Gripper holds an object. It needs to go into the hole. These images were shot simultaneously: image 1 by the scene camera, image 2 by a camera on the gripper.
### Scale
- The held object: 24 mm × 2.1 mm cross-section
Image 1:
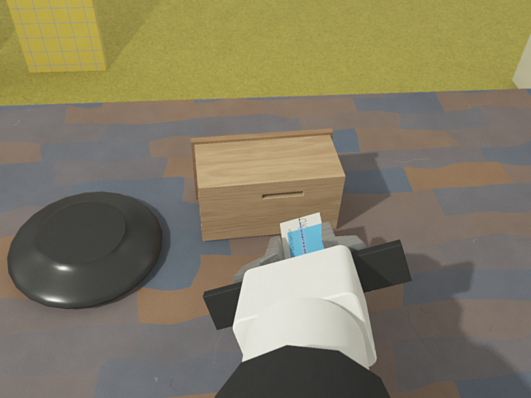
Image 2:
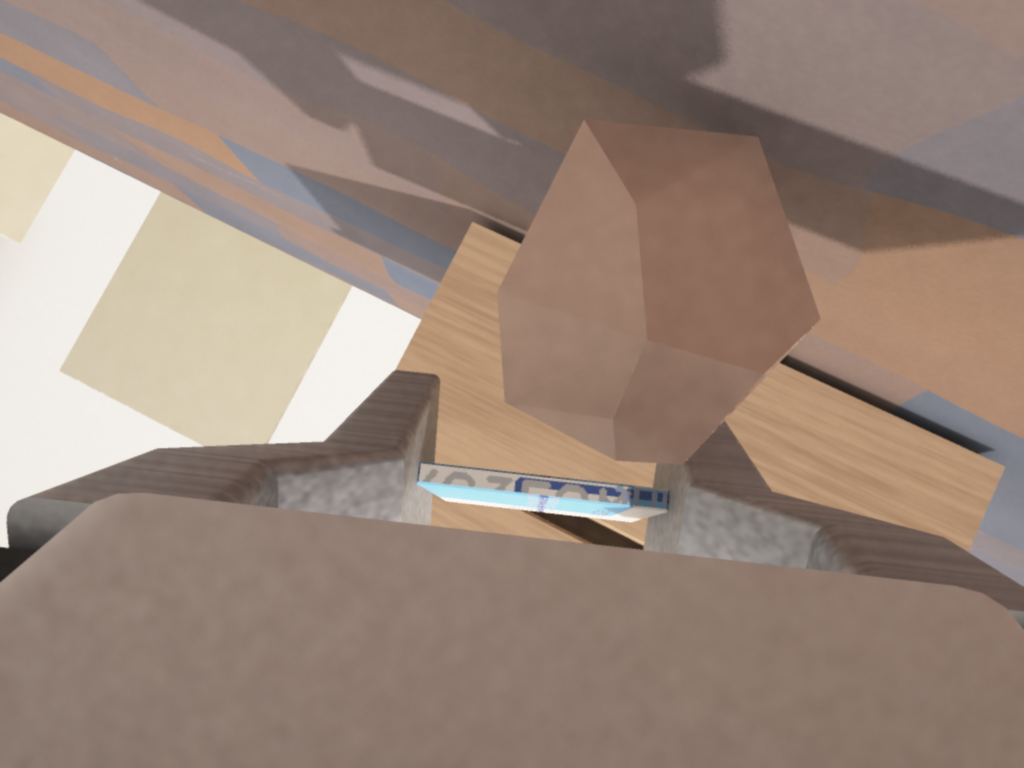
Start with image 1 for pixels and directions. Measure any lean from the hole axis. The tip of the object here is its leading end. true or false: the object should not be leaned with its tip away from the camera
false
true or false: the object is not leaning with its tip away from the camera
true
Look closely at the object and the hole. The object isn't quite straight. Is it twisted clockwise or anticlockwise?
anticlockwise
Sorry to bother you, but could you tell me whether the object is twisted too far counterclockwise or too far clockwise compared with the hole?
Counterclockwise
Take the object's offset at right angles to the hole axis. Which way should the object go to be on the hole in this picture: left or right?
left
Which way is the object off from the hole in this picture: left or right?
right
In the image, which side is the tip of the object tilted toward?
Right
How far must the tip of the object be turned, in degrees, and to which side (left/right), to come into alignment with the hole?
4 degrees, left
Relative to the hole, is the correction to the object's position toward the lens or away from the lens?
Toward the lens
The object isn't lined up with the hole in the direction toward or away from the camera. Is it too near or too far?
Too far
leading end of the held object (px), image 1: (299, 218)
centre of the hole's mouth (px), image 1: (283, 195)
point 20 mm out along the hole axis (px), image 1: (289, 219)
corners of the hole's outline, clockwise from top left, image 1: (262, 195), (303, 191), (303, 195), (262, 198)
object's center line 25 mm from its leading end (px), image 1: (306, 253)
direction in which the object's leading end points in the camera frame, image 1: [-0.09, -0.74, 0.67]
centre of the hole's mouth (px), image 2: (585, 527)
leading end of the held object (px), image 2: (539, 503)
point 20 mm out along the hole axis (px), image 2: (583, 526)
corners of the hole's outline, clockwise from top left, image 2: (515, 480), (666, 556), (656, 576), (506, 499)
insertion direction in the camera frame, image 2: [0.09, 0.16, 0.98]
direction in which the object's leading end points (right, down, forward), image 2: [0.02, 0.18, 0.98]
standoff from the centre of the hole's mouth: 0.0205 m
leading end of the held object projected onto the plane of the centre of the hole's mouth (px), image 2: (547, 508)
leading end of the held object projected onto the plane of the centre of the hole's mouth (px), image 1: (293, 194)
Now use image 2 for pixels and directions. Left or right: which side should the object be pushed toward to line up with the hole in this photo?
right
